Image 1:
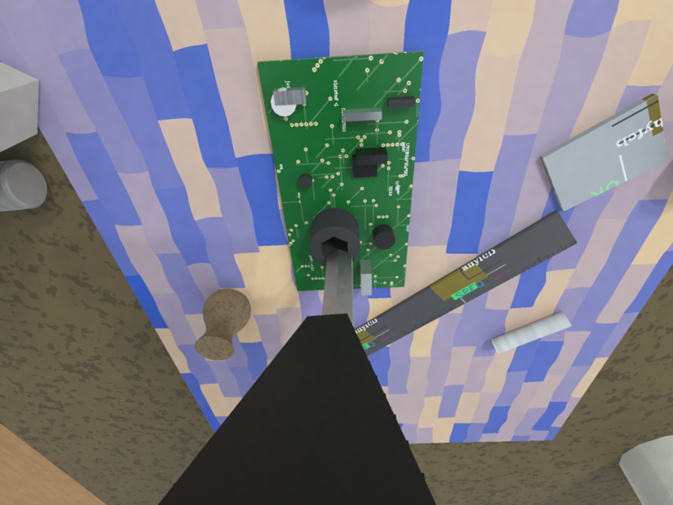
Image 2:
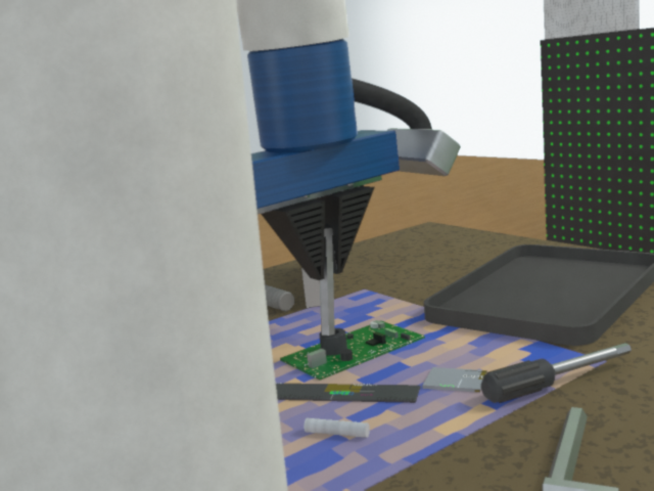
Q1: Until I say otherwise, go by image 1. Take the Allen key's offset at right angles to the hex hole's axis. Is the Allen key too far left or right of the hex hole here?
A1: right
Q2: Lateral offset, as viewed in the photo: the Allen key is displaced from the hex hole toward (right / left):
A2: Right
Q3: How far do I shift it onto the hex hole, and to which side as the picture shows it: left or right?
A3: 2 mm to the left
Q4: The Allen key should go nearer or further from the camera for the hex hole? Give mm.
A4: Nearer, 4 mm.
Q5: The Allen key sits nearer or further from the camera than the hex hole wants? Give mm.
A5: Further, 4 mm.
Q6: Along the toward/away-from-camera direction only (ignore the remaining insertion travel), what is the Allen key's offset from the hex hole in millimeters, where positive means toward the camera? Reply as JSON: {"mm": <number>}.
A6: {"mm": -4}
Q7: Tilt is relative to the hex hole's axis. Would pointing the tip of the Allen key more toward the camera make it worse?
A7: No
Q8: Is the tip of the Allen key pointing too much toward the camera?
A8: No
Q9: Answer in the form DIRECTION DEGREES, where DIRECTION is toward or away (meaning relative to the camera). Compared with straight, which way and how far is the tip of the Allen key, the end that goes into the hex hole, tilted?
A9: away 6
